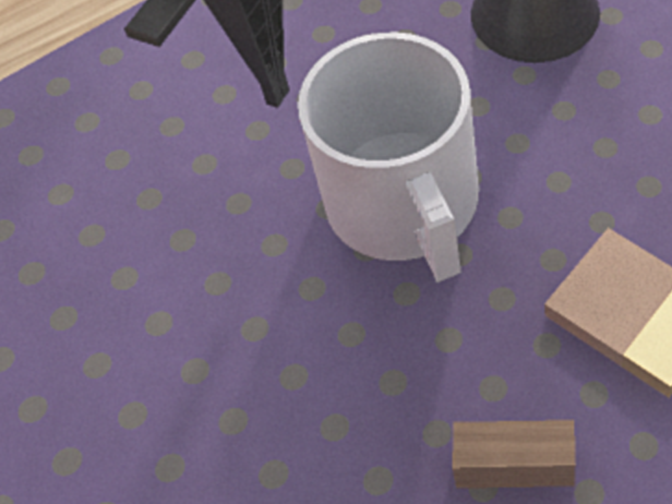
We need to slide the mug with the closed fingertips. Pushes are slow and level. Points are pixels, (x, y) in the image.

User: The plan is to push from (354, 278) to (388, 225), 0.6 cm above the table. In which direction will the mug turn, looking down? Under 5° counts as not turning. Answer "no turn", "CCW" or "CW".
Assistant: no turn
